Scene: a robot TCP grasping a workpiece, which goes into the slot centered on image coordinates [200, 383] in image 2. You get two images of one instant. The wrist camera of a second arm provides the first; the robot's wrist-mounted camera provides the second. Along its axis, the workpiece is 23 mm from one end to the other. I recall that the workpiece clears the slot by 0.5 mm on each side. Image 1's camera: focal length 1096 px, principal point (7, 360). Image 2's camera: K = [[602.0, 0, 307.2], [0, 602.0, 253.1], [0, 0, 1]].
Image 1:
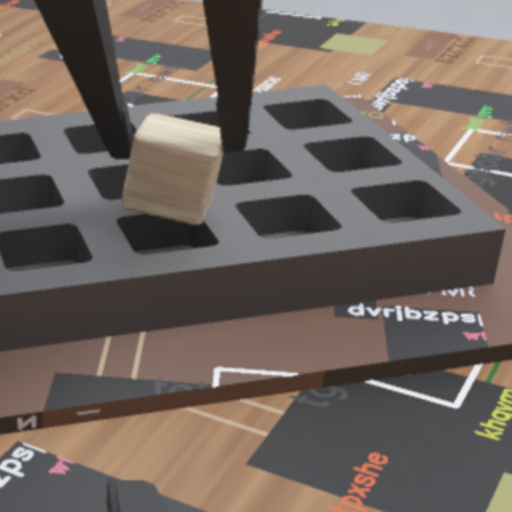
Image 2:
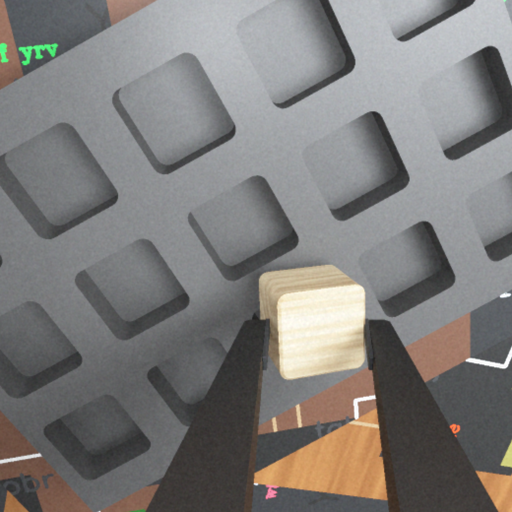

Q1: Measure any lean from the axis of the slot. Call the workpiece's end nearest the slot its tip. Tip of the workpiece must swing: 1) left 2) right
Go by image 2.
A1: 2
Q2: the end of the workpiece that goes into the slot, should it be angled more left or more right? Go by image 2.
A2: right
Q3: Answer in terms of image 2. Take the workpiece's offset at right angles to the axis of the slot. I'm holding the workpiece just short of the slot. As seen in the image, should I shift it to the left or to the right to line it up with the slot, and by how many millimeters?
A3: To the left, 34.0 mm
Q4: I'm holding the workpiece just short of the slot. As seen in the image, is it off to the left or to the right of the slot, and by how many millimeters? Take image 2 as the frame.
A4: To the right, 34.0 mm
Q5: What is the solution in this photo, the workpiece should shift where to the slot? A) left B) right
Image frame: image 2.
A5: A
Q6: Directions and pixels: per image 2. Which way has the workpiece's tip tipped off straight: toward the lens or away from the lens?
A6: Away from the lens, by 5°.
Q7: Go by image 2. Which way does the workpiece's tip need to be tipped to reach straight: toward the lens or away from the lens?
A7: Toward the lens, by 5°.
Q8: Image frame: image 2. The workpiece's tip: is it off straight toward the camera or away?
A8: Away, by 5°.
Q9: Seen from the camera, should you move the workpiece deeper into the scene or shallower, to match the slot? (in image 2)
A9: Deeper
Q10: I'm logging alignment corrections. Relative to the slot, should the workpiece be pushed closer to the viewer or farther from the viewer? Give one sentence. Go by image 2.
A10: It should be pushed farther from the viewer.
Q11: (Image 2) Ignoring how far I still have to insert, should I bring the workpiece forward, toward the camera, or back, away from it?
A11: I should bring it back.
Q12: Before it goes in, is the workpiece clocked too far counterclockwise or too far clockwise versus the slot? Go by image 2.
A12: clockwise
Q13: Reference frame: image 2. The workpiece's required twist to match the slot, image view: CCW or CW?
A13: CCW
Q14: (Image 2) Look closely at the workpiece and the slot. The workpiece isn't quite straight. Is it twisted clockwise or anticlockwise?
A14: clockwise
